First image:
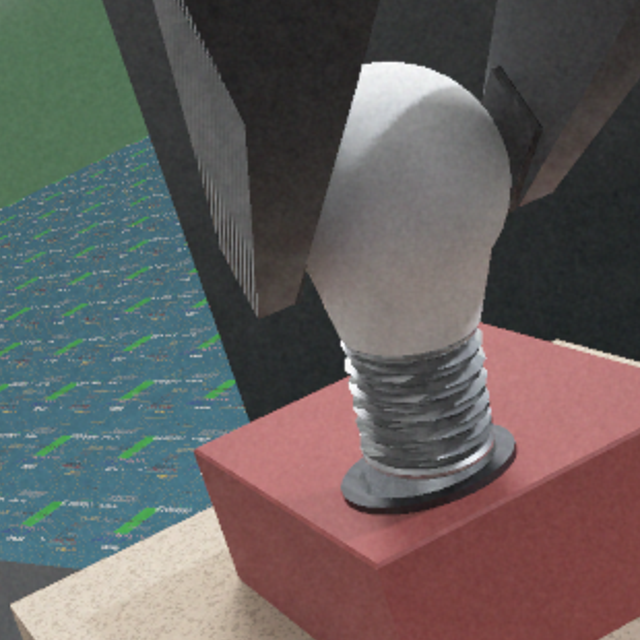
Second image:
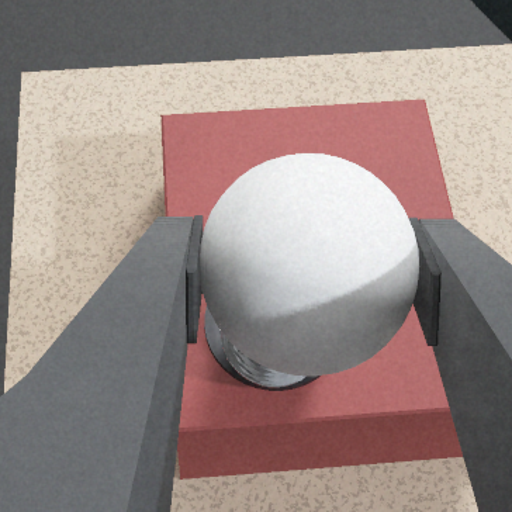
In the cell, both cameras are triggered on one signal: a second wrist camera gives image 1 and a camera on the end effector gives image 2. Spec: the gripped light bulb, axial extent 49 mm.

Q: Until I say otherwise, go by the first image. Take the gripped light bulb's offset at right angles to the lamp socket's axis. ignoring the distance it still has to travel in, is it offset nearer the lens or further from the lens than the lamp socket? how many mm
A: nearer the lens, 4 mm
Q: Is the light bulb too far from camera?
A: No
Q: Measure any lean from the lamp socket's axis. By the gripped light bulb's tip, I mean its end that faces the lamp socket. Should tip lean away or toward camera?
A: toward
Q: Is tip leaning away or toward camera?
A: away
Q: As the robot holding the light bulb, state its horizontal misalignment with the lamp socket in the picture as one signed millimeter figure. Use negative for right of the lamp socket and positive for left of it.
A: -1 mm
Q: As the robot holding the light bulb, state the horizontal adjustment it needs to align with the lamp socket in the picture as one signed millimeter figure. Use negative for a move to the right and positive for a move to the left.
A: +1 mm
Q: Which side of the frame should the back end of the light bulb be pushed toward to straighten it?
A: Left
